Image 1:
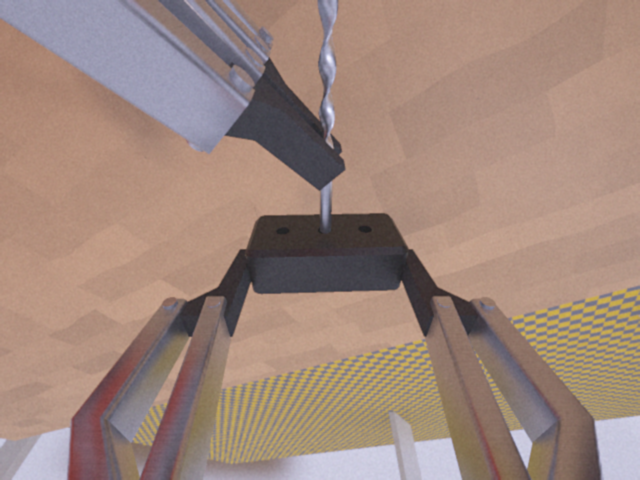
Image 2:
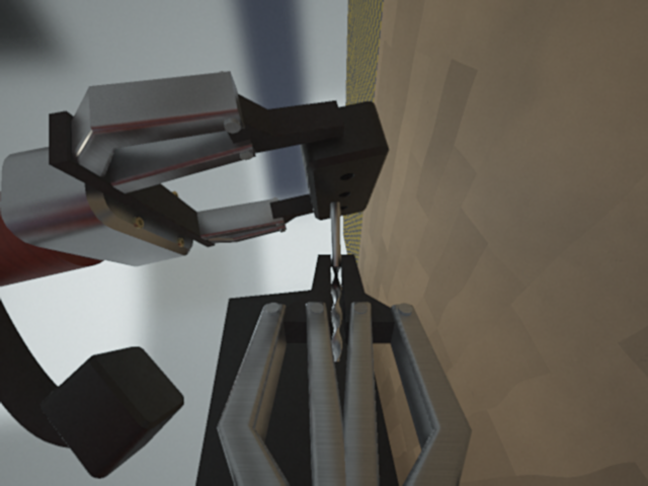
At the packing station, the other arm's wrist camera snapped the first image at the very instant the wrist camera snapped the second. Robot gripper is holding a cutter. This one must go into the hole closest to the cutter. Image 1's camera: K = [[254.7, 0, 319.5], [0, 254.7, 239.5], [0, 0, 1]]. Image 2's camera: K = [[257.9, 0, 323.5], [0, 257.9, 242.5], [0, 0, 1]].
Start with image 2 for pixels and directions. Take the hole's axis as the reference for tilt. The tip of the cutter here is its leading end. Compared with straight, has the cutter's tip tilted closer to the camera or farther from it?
Farther from the camera.
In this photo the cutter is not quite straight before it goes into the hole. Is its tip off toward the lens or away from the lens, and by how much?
Away from the lens, 2.8°
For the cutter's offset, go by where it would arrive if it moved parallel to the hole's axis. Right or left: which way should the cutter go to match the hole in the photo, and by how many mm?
Right, 5.2 mm
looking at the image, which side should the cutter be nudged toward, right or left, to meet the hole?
right
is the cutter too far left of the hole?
yes
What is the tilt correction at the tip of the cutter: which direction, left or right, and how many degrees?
Left, 12.5°
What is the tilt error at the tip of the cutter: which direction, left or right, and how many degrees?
Right, 12.5°
